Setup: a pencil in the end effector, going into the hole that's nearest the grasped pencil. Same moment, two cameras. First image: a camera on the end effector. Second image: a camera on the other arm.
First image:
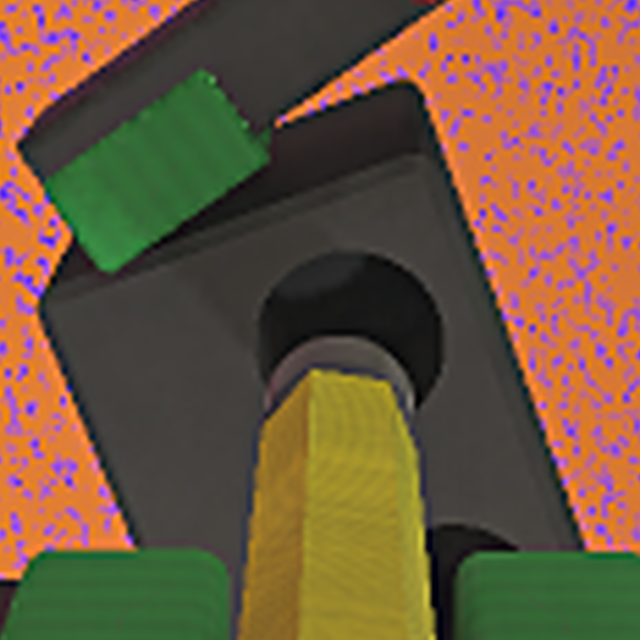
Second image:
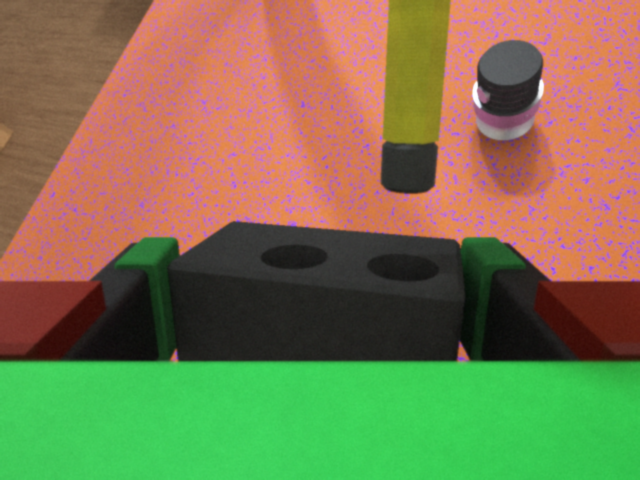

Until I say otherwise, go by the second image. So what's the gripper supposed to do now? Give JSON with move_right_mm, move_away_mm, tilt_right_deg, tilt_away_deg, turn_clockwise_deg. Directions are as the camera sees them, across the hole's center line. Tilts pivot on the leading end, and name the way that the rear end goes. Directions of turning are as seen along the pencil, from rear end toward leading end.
{"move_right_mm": 0.1, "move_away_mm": -0.9, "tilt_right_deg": 0, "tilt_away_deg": 0, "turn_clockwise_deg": 0}
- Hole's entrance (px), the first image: (349, 345)
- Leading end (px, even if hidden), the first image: (339, 404)
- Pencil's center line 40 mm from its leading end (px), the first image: (338, 588)
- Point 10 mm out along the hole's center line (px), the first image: (349, 377)
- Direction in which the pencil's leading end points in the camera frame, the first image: [0.02, -0.31, 0.95]
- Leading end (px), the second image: (407, 188)
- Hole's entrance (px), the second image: (402, 266)
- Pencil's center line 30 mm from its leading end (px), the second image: (418, 19)
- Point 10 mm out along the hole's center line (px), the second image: (405, 220)
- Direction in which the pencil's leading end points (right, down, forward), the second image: [0.00, 0.94, 0.33]
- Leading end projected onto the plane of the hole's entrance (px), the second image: (402, 265)
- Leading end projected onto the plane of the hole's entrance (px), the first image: (339, 351)
